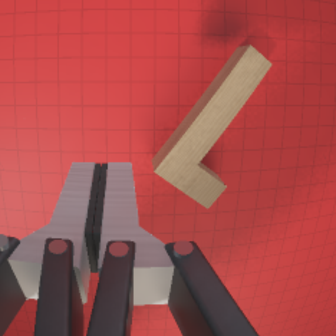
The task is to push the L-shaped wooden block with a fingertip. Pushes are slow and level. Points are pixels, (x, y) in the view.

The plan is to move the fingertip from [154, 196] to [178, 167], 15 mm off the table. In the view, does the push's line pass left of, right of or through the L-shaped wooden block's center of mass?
Through it

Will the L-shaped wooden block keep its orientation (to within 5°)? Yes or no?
Yes
